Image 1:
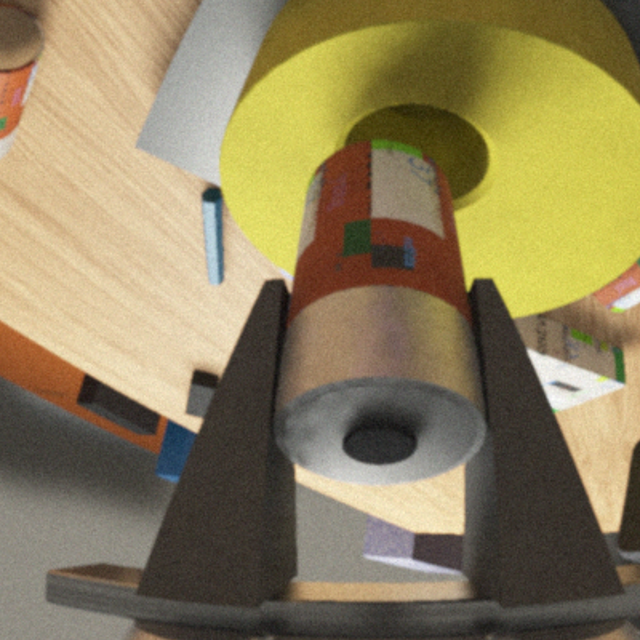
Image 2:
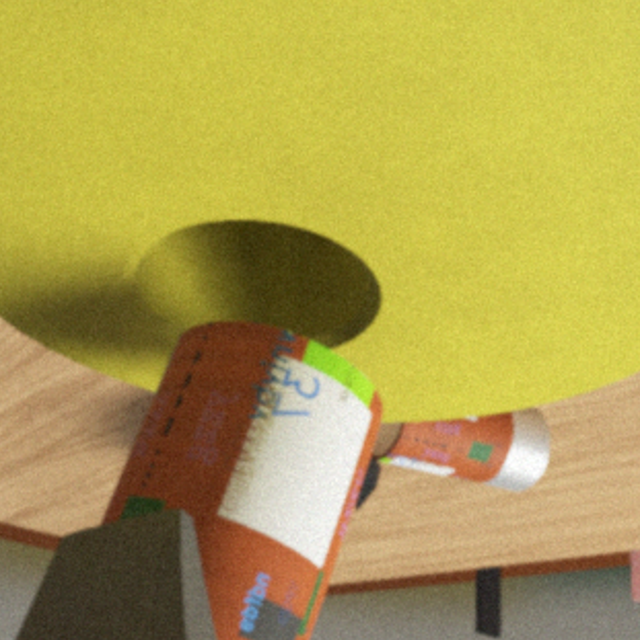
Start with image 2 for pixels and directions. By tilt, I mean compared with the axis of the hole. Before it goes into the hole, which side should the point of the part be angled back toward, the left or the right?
It should be angled back toward the left.
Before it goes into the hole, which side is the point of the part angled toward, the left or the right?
It's angled toward the right.
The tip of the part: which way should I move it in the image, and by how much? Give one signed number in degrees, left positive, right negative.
15.7°
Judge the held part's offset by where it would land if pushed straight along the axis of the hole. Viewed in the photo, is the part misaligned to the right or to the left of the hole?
Right
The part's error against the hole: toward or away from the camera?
Away
